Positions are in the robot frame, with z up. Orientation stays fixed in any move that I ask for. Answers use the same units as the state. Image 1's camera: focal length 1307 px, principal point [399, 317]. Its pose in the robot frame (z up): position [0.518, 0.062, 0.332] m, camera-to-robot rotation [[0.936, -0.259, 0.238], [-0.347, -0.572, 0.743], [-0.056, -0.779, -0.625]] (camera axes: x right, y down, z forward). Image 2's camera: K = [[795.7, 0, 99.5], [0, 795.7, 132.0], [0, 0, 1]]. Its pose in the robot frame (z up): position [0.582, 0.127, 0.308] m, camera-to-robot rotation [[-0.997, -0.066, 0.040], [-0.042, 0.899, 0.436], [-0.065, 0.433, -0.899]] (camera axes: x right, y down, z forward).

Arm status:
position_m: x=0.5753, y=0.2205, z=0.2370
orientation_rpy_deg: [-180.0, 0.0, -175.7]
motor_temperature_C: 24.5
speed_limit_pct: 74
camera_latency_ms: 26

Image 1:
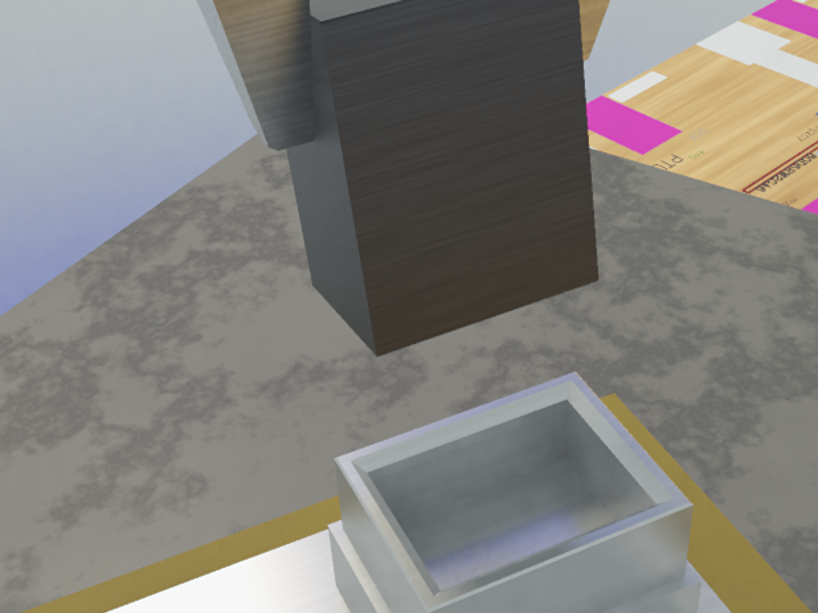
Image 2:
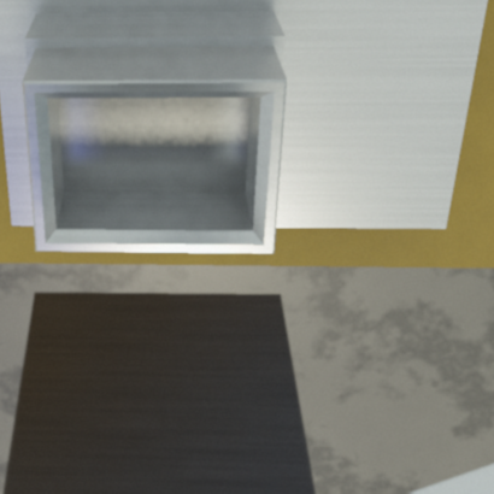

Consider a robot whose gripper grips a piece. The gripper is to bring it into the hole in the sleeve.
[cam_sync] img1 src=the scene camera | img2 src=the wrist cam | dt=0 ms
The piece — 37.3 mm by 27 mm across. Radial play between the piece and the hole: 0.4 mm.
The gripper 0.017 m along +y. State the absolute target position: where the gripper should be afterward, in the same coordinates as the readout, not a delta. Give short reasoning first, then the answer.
Now at x=0.5753, y=0.2205, z=0.2370
Move by x=0.0000, y=0.0170, z=0.0000
x: 0.5753 + 0.0000 = 0.5753
y: 0.2205 + 0.0170 = 0.2375
z: 0.2370 + 0.0000 = 0.2370
Answer: x=0.5753, y=0.2375, z=0.2370
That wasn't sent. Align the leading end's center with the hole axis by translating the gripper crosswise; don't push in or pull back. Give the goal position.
x=0.5772, y=0.2032, z=0.2370
